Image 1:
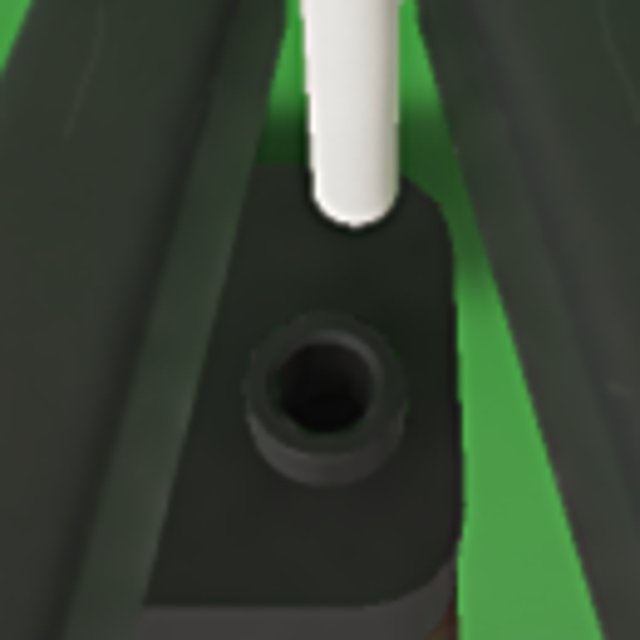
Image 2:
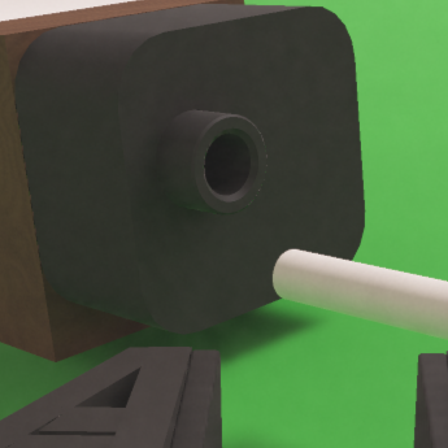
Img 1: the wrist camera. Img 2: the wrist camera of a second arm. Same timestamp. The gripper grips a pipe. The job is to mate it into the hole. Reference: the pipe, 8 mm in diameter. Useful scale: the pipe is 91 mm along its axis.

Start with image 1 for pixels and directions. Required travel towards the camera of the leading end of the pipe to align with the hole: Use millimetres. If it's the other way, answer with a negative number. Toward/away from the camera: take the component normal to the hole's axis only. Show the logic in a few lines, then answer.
Image 1: tip at (355, 186), hole at (325, 384)
Image 2: tip at (291, 274), hole at (231, 165)
Let g be the gap along the axis, d the offset away from image 1's camera, and s the offset to the right in image 1
s ≈ 3.9 mm
In image 1 it looks 19.2 mm out along the axis: 0.33 g + 0.94 d - 0.03 s = 19.2
In image 2 it looks 11.6 mm out along the axis: 0.67 g + 0.25 d - 0.7 s = 11.6
Solving: g = 15.8 mm, d = 15.0 mm
Final answer: 15.0
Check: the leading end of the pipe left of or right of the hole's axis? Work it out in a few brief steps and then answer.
Tip at (355, 186), hole at (325, 384)
Gap along the axis ≈ 15.7 mm
Pushed straight in, it lands at (357, 250)
Its miss has a component of 38.1 px right
Scale that way ≈ 9.69 px/mm
Offset = 38.1 / 9.69 = 3.9 mm
Final answer: right
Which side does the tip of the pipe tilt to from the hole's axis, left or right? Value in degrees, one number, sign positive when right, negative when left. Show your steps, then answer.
Tip at (355, 186)
30 mm back along its center line: (352, 33)
If it were straight, that would be at (352, 33)
The difference has a component of 0.0 px right
At about 11.87 px/mm, that's 0.0 / 11.87 = 0.0 mm
Its back end leans asin(0.0 / 30) = 0° that way
Final answer: 0
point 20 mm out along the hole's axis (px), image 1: (319, 312)
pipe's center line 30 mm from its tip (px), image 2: (441, 309)
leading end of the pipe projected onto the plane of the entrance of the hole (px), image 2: (224, 259)
